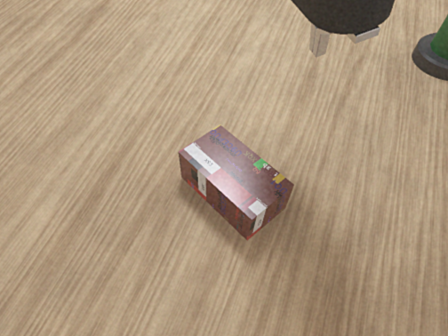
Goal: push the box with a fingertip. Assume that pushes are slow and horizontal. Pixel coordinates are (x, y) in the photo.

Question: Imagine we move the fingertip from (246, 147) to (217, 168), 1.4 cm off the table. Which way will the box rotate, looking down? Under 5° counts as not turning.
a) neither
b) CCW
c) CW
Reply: b
